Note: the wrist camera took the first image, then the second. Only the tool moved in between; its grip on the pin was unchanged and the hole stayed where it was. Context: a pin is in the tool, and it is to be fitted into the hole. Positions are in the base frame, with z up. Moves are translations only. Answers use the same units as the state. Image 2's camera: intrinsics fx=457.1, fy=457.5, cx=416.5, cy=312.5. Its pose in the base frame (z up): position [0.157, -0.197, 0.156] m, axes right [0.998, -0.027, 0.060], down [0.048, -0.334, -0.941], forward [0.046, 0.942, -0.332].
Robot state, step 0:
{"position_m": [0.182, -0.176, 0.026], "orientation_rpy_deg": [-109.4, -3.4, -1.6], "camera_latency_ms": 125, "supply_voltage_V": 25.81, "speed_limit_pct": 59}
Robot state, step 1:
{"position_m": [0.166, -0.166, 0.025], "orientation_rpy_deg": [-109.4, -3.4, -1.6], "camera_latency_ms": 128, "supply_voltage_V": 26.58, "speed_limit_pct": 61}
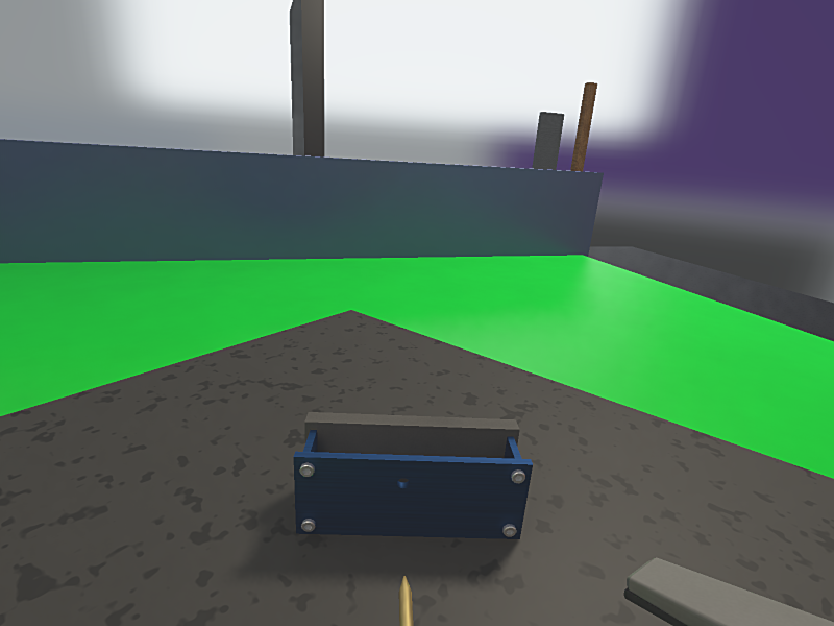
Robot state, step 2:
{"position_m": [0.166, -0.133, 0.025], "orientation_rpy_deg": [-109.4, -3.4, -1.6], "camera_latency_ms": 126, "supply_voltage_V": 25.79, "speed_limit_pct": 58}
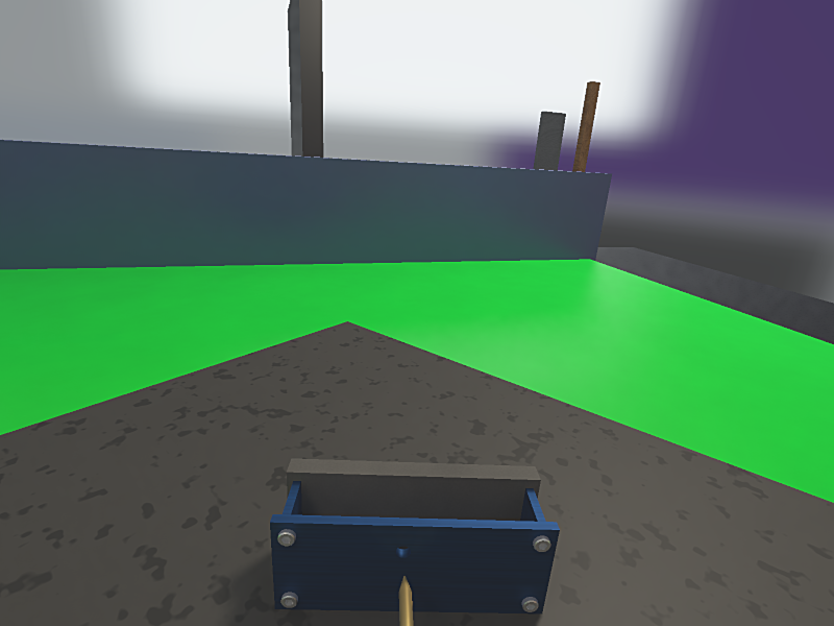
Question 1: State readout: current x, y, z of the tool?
[0.166, -0.133, 0.025]
